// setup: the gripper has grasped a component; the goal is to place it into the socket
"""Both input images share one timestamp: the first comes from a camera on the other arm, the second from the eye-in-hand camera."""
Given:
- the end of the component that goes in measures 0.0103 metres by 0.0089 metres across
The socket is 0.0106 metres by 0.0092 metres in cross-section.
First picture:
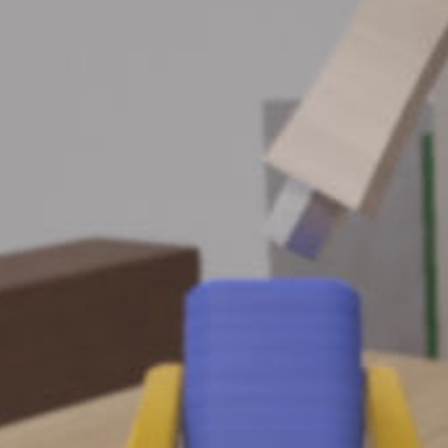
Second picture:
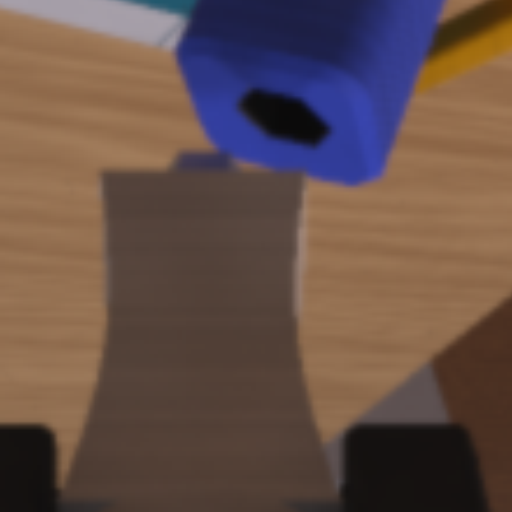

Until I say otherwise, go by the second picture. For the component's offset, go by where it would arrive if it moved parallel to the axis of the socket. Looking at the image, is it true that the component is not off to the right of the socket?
Yes
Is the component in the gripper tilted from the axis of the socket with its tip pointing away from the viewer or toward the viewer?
Away
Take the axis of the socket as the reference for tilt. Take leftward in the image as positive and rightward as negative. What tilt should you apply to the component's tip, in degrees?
-12°
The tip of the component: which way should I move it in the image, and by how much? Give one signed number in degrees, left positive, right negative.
-12°
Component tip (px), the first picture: (289, 248)
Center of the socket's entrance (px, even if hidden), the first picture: (282, 303)
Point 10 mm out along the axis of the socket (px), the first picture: (282, 237)
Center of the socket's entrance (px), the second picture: (283, 118)
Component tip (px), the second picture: (204, 186)
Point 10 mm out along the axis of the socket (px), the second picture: (250, 198)
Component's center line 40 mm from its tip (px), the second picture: (201, 444)
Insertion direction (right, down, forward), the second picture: [0.36, -0.80, 0.49]
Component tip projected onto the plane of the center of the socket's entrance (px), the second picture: (239, 103)
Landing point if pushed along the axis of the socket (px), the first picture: (290, 316)
